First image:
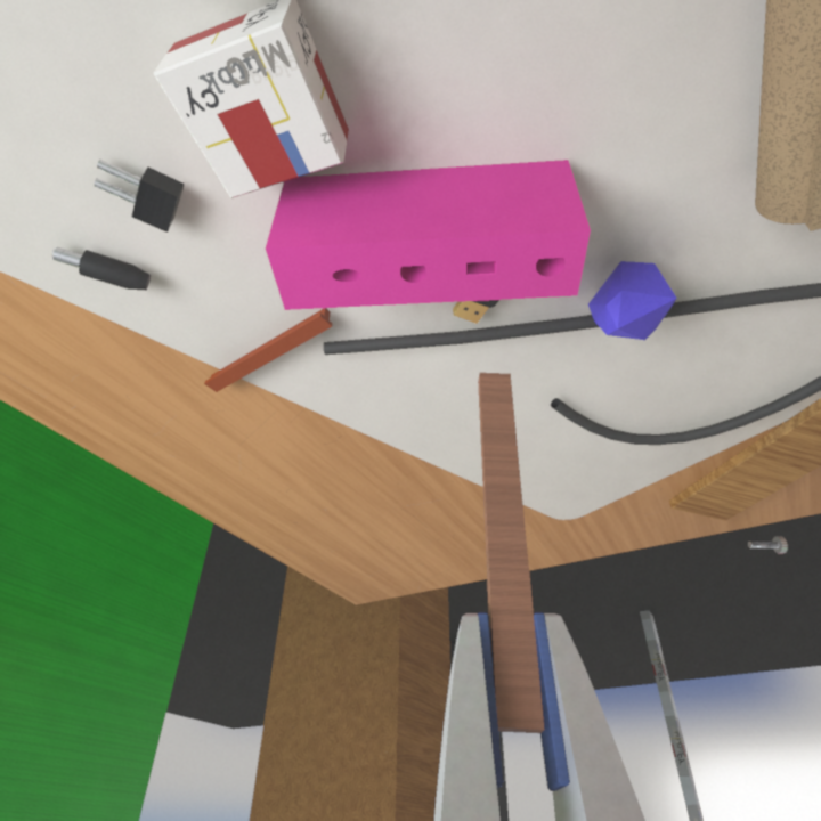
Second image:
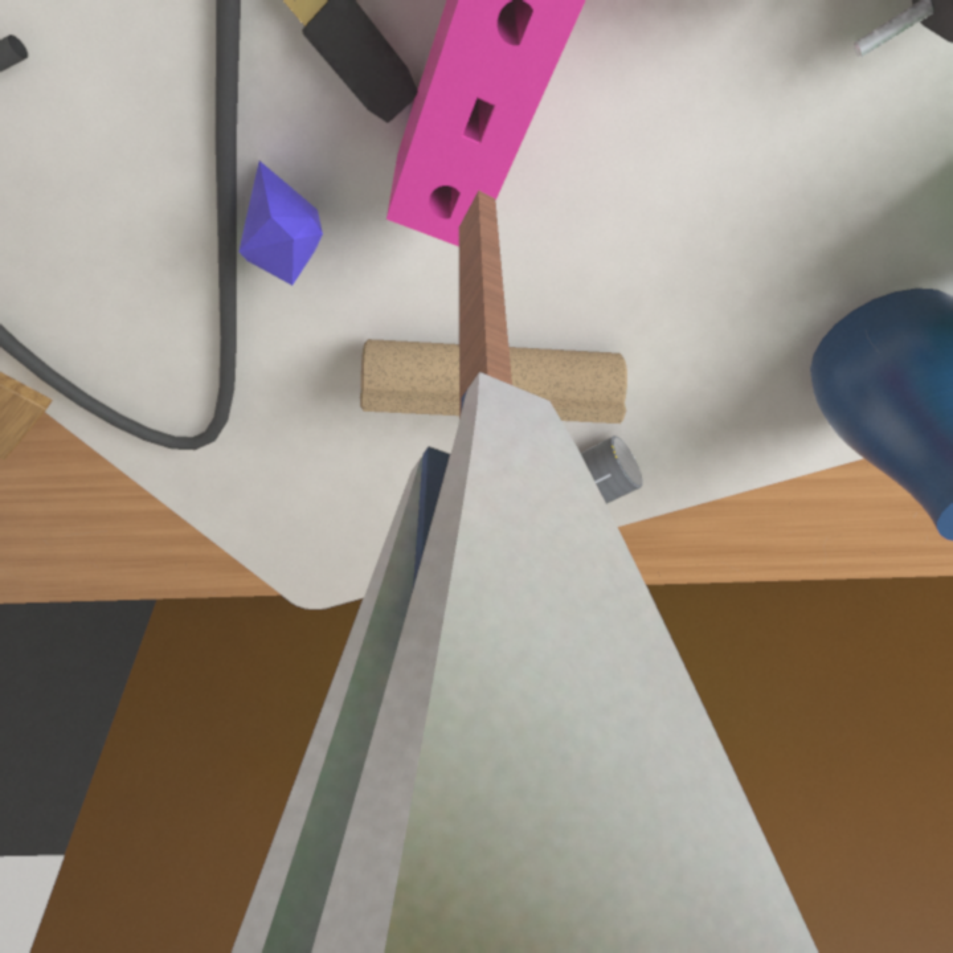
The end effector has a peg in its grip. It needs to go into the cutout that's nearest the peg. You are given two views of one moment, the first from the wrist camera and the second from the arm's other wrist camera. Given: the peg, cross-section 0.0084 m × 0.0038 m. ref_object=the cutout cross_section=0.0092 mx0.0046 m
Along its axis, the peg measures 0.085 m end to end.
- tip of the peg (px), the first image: (494, 377)
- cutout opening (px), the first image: (481, 268)
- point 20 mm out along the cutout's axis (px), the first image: (485, 310)
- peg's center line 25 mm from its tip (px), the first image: (499, 453)
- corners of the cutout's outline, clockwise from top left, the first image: (467, 263), (495, 261), (495, 273), (466, 275)
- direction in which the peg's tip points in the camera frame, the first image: [0.04, -0.78, 0.62]
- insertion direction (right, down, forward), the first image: [0.01, -0.78, 0.62]
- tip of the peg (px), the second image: (476, 213)
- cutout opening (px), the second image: (478, 121)
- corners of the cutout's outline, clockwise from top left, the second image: (476, 98), (494, 106), (479, 142), (462, 135)
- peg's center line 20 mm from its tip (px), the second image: (479, 264)
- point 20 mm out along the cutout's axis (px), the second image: (479, 155)
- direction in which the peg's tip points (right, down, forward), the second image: [-0.02, -0.73, 0.69]
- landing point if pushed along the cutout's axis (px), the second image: (475, 121)
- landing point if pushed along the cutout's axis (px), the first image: (482, 269)
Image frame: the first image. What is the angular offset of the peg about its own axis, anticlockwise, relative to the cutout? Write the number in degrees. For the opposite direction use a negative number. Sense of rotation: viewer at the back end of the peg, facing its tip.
-5.4
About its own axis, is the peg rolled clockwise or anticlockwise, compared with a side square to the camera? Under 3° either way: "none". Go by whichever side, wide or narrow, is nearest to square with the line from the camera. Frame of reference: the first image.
clockwise
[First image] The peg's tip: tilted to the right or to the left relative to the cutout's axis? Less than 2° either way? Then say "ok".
ok
